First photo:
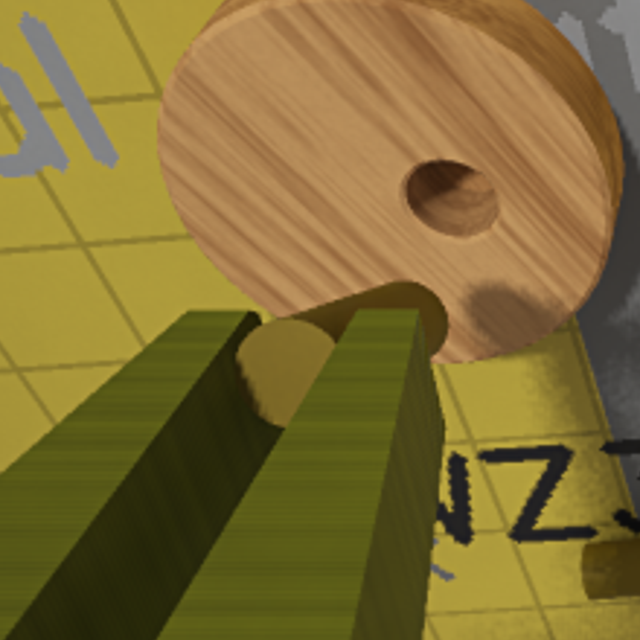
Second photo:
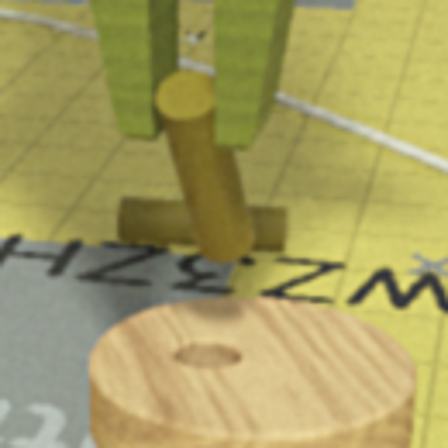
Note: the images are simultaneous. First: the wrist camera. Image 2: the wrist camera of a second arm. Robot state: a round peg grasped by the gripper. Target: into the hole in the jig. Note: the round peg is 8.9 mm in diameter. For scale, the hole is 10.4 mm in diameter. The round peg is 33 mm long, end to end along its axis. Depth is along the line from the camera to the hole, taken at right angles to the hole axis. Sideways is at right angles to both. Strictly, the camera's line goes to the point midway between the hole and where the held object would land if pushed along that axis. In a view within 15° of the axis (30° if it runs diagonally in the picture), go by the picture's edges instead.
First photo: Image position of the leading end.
(405, 322)

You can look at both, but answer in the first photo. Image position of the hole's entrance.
(451, 202)

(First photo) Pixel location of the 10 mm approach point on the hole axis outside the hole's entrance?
(431, 255)

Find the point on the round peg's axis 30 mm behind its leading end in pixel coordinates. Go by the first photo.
(302, 368)

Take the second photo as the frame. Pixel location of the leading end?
(225, 239)

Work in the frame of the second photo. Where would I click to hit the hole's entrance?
(207, 352)

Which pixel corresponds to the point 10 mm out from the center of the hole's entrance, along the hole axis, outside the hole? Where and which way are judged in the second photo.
(209, 293)

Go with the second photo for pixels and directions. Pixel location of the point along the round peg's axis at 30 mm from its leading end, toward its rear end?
(190, 106)

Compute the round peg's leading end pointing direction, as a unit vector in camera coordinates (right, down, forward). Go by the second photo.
[0.20, 0.58, 0.79]

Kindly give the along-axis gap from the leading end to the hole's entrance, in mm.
18 mm

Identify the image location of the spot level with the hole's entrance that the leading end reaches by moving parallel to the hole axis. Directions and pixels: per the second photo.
(222, 347)

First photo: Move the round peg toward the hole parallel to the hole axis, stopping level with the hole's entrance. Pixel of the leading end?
(443, 223)

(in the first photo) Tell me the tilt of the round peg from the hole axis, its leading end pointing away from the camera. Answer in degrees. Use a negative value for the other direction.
30

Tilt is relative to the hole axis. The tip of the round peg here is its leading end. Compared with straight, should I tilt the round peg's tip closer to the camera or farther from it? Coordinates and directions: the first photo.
Closer to the camera.

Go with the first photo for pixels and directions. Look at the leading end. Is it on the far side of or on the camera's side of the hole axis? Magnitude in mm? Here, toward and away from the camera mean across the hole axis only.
far side, 3 mm

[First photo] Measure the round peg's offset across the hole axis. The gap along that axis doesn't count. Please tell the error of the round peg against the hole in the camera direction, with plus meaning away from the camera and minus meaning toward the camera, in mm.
+3 mm
